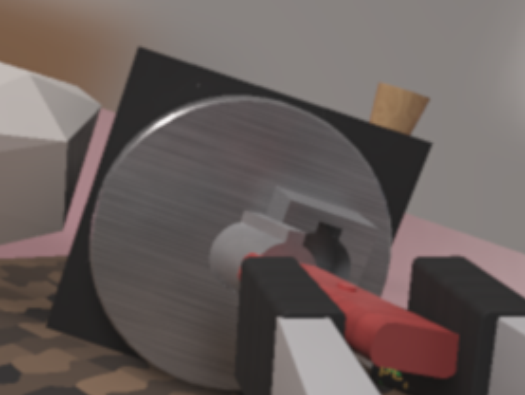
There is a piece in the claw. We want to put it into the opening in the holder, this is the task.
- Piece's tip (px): (239, 255)
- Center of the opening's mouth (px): (315, 266)
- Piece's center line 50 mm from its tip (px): (363, 321)
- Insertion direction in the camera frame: [0.08, -0.17, 0.98]
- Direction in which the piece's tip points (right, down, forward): [-0.27, -0.20, 0.94]
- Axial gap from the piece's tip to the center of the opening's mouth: 25.8 mm
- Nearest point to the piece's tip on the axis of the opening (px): (336, 292)
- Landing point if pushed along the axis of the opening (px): (228, 233)
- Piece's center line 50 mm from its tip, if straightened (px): (271, 314)

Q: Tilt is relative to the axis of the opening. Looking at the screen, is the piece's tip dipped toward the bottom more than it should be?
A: No

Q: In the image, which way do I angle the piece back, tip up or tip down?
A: Tip down

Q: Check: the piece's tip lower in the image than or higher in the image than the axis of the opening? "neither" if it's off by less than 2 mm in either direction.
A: Higher

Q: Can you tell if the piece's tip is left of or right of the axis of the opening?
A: Left

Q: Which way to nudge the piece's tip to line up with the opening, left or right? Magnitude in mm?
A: Right, 22.1 mm

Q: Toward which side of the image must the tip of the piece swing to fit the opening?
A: Right

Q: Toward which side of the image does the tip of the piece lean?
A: Left

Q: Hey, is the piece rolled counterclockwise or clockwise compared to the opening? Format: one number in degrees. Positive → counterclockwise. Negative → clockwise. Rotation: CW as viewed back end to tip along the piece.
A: 4

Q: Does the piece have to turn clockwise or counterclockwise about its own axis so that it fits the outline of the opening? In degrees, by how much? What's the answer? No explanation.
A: Clockwise, 4°

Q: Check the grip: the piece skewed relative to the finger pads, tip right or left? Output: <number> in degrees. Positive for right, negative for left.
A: -14
